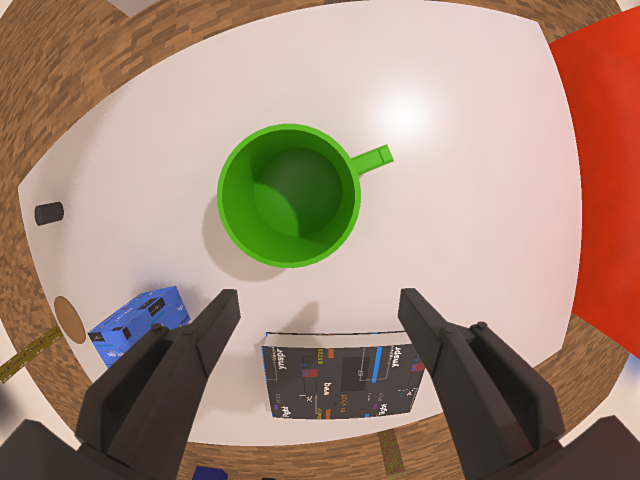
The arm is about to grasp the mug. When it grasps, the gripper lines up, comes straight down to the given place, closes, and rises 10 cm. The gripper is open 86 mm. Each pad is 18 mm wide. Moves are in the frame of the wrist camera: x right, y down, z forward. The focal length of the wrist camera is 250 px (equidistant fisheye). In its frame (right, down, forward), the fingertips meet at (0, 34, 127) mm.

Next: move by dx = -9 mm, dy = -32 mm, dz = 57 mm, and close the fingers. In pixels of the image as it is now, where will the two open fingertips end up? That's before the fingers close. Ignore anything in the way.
(250, 243) and (365, 243)

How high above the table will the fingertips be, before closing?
45 mm

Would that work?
No.
